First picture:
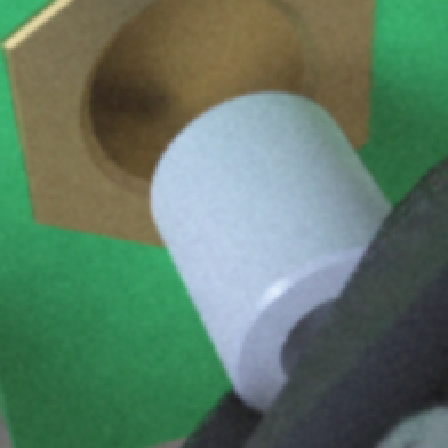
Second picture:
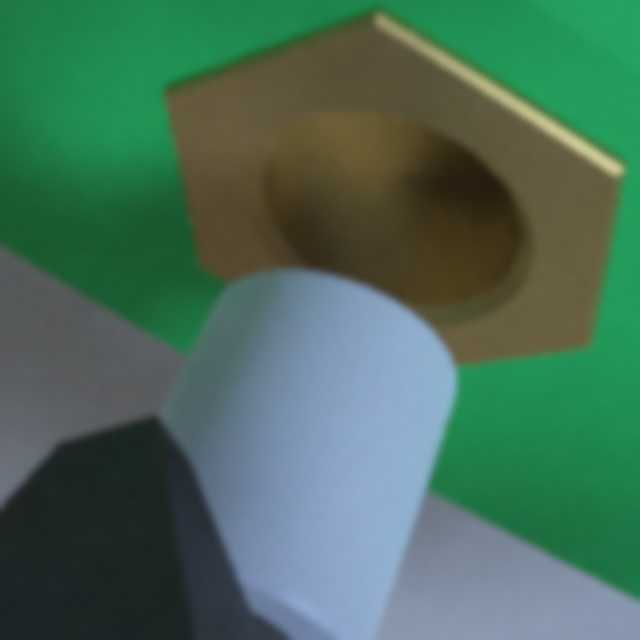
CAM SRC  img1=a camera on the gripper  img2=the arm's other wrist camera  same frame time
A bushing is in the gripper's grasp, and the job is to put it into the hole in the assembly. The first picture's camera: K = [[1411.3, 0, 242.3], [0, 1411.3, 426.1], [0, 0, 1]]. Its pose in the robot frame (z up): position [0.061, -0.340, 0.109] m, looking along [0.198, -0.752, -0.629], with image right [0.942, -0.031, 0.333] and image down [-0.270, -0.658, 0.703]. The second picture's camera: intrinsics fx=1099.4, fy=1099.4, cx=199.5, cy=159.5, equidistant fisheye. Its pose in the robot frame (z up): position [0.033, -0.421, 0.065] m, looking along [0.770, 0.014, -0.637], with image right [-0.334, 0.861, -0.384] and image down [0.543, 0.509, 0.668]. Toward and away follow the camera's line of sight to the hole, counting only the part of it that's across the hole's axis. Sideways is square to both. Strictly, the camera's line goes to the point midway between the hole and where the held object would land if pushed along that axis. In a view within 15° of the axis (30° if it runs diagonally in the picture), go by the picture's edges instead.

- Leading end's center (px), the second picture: [332, 357]
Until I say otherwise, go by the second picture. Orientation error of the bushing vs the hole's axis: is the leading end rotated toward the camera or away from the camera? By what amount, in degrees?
0°
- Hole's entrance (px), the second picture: [384, 228]
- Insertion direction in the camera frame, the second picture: [0.38, -0.67, 0.64]
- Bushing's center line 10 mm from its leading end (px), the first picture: [296, 264]
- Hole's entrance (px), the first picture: [202, 99]
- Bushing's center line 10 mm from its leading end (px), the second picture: [274, 496]
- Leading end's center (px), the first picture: [249, 181]
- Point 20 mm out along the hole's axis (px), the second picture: [281, 480]
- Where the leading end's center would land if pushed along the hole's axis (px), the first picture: [202, 99]
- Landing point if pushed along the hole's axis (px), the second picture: [383, 228]
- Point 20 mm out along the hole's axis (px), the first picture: [290, 255]
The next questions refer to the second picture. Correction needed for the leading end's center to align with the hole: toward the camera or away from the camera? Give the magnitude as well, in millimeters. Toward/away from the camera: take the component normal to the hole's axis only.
0.0 mm
